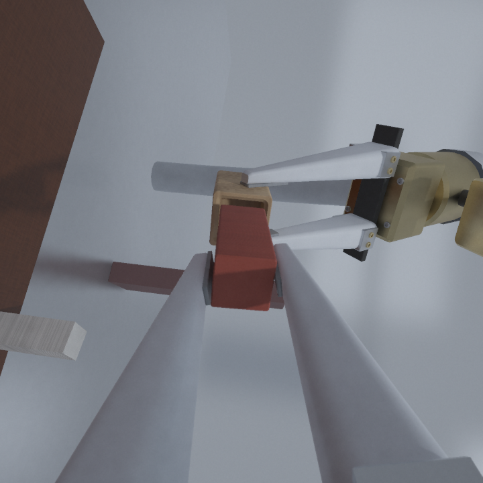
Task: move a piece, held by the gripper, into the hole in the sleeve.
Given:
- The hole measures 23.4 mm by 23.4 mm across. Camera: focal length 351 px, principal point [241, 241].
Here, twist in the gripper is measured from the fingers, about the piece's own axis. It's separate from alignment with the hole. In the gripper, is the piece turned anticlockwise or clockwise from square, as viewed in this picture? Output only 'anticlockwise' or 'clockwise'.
clockwise
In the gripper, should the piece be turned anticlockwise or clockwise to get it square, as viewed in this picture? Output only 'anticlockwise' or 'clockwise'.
anticlockwise
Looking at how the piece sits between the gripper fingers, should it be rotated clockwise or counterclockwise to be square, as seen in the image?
Counterclockwise
